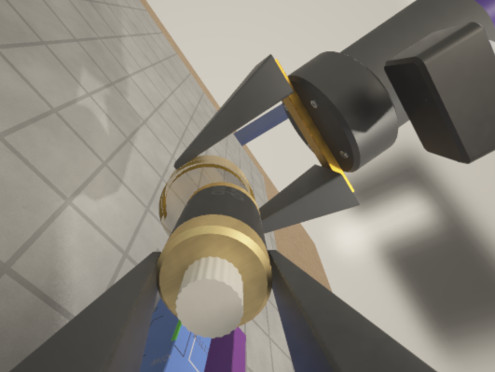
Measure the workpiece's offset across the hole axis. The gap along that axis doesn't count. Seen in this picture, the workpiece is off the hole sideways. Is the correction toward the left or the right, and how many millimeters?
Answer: Toward the left, 8 mm

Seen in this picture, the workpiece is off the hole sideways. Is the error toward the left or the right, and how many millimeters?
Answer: Toward the right, 8 mm

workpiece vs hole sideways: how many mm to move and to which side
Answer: 8 mm, left

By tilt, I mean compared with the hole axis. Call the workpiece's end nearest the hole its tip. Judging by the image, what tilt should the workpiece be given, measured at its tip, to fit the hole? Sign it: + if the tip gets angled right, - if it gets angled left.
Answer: -6°

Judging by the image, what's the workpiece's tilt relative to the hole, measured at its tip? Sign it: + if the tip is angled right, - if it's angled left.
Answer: 6°

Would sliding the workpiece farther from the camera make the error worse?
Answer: Yes
